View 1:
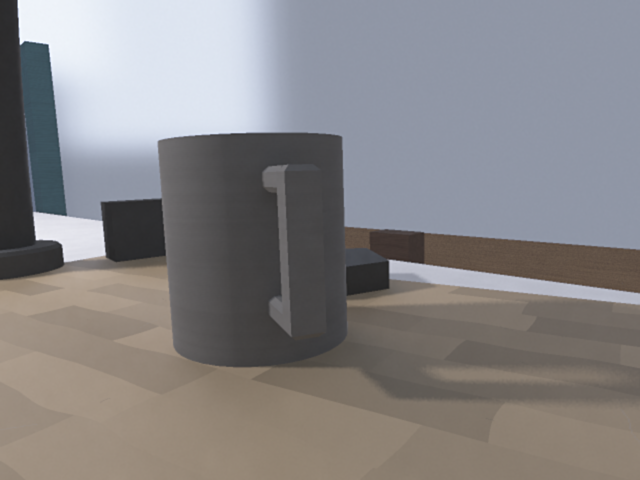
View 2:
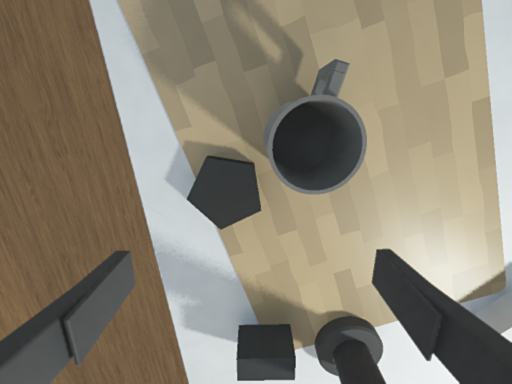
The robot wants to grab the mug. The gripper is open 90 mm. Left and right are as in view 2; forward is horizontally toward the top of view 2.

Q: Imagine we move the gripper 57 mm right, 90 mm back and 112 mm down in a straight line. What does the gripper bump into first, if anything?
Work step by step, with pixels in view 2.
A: Path of the gripper's tip: (253, 266) to (317, 284)
Height above the table: 205 mm to 93 mm
Nothing is in the way.
Answer: Nothing
